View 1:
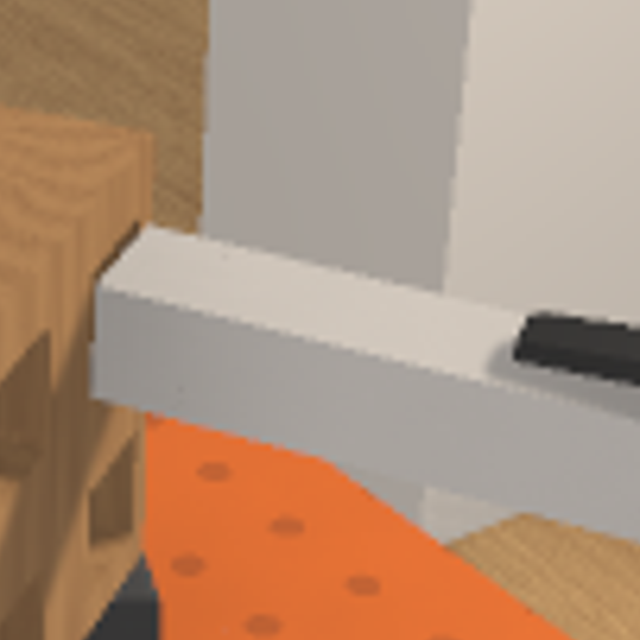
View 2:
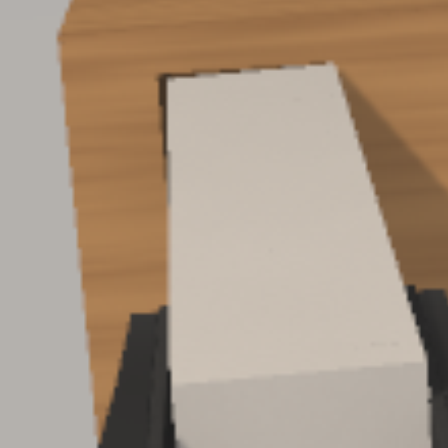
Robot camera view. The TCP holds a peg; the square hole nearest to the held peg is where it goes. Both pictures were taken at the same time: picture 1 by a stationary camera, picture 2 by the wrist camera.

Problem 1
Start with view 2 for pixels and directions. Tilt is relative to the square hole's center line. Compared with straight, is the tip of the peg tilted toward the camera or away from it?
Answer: The tip is tilted 2° toward the camera.
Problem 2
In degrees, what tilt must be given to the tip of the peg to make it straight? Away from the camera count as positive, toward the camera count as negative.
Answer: +2°
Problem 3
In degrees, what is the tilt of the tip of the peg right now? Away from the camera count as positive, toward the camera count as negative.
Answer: -2°
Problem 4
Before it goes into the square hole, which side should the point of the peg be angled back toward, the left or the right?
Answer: It should be angled back toward the right.
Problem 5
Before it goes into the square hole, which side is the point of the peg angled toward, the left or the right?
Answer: It's angled toward the left.
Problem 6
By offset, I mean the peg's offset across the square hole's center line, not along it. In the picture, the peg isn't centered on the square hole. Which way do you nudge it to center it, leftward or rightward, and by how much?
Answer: Leftward, 1.3 mm
